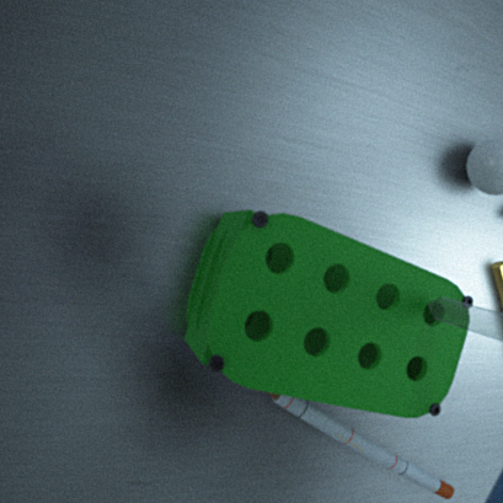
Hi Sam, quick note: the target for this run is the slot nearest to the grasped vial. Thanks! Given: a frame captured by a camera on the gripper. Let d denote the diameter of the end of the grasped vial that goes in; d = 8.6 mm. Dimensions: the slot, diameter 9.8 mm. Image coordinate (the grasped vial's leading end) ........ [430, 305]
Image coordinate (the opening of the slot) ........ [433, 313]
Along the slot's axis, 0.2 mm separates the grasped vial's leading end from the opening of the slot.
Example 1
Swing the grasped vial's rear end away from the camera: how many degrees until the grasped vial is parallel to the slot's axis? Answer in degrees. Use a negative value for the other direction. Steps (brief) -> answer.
Leading end at [430, 305]
30 mm back along its center line: [476, 319]
If it were straight, that would be at [481, 318]
The difference has a component of 3.8 px closer to the camera
At about 2.26 px/mm, that's 3.8 / 2.26 = 1.7 mm
Its rear end leans asin(1.7 / 30) = 3° that way, so its leading end points farther from the camera
Final answer: +3
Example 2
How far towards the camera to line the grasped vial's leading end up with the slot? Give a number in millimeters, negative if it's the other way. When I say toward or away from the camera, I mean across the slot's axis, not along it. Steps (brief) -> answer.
Leading end at [430, 305], slot at [433, 313]
Gap along the axis ≈ 0.2 mm
Pushed straight in, it lands at [430, 305]
Its miss has a component of 5.3 px closer to the camera
Scale that way ≈ 2.12 px/mm
Offset = 5.3 / 2.12 = 2.5 mm
Final answer: -2.5
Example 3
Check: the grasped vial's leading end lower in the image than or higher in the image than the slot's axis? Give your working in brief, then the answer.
Leading end at [430, 305], slot at [433, 313]
Gap along the axis ≈ 0.2 mm
Pushed straight in, it lands at [430, 305]
Its miss has a component of 6.9 px up in the image
Scale that way ≈ 2.66 px/mm
Offset = 6.9 / 2.66 = 2.6 mm
Final answer: Higher
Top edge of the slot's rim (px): [437, 301]
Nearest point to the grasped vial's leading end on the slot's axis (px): [434, 313]
